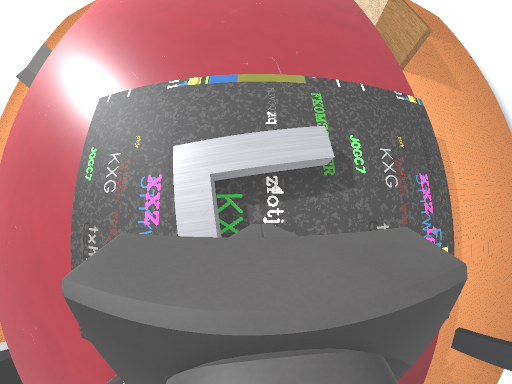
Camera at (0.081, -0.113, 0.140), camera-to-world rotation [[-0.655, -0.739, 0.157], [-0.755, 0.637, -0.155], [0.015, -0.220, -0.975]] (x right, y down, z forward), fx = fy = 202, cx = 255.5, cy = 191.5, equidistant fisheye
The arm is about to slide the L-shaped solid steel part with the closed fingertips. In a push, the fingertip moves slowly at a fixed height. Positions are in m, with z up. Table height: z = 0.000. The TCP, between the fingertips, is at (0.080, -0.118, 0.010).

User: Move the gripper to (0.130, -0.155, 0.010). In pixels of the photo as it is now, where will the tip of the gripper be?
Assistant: (253, 143)

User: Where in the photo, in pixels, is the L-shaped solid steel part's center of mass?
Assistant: (234, 175)

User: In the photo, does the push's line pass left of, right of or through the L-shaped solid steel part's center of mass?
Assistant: Right of it

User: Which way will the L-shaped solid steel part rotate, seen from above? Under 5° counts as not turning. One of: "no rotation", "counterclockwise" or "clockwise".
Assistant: counterclockwise

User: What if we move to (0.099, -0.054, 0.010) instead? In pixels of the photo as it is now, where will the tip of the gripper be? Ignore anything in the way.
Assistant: (170, 270)

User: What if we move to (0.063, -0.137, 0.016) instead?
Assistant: (301, 231)

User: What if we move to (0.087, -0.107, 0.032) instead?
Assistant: (237, 235)
